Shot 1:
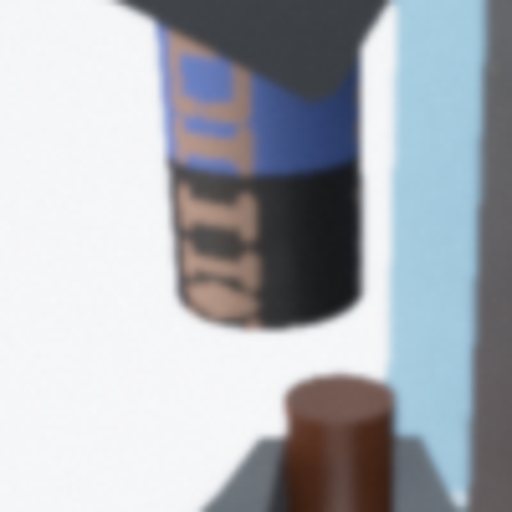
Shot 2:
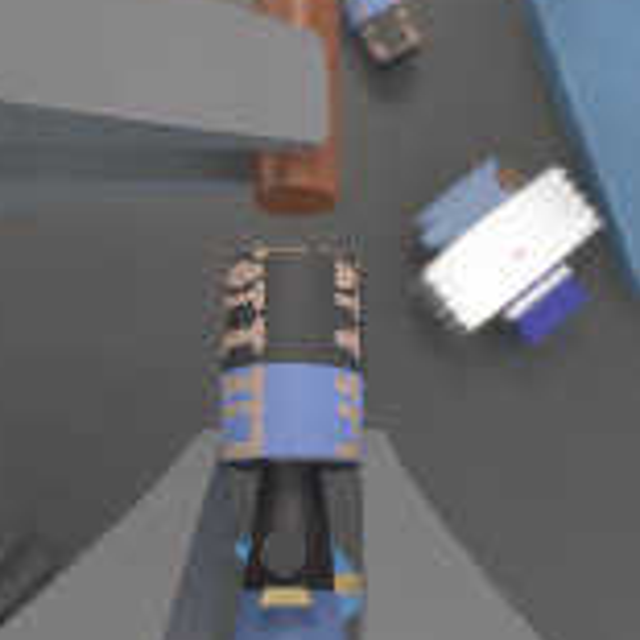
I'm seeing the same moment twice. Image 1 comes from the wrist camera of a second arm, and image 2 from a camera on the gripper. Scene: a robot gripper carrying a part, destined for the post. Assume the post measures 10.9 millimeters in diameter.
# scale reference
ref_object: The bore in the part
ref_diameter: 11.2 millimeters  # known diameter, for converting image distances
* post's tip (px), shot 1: (339, 396)
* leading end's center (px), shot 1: (270, 296)
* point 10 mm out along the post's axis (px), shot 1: (338, 298)
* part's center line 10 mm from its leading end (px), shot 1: (266, 187)
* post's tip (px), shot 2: (296, 202)
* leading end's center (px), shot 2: (293, 268)
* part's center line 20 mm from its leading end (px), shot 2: (291, 430)
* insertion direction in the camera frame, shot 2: [0.01, -0.99, 0.13]
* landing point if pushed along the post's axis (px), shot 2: (294, 183)
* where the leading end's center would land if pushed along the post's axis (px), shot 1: (275, 404)

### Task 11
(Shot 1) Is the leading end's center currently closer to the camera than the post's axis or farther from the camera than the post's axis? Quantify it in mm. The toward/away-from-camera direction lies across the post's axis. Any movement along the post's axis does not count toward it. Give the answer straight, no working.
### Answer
1.5 mm closer

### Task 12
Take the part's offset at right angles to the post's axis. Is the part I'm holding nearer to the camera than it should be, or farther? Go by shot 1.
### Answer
It's nearer than it should be.

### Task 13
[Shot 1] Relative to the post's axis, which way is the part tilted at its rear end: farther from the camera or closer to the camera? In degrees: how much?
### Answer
0.0°

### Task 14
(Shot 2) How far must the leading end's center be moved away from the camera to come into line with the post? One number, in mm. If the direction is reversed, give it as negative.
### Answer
6.3

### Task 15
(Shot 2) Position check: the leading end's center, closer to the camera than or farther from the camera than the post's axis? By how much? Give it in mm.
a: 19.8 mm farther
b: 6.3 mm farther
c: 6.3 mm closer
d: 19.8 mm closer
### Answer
c
